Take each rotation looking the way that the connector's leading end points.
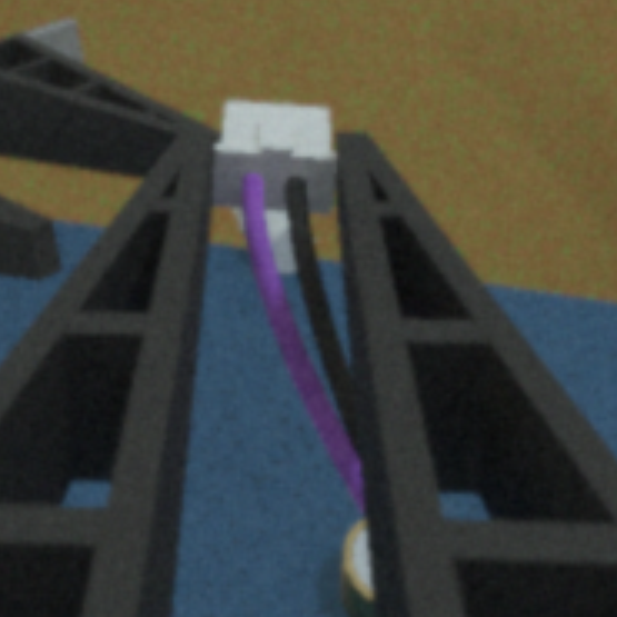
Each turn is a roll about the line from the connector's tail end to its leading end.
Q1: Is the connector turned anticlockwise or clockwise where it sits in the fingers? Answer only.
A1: clockwise
